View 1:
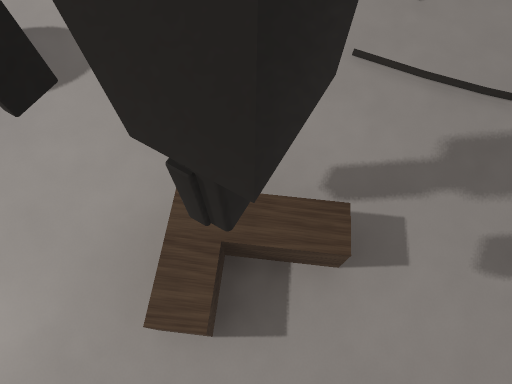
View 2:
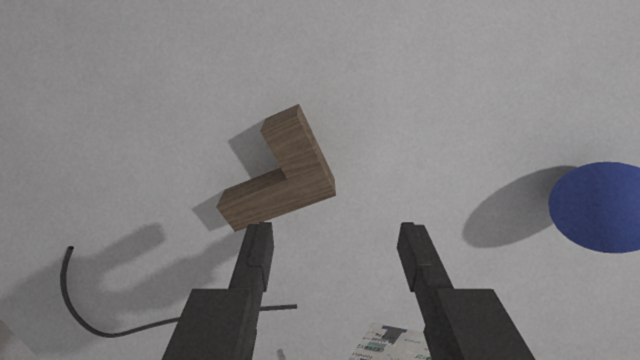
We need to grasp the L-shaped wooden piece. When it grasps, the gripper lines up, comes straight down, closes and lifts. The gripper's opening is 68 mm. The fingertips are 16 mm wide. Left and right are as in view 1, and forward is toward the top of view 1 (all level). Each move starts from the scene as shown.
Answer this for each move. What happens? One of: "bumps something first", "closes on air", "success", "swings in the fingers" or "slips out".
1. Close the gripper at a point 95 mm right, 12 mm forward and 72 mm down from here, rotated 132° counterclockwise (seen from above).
slips out
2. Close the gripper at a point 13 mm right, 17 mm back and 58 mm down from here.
closes on air
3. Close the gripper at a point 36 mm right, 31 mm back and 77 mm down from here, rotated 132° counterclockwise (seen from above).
bumps something first
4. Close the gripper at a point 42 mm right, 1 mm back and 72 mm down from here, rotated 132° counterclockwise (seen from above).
success
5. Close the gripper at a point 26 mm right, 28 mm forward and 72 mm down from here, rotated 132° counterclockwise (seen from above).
bumps something first
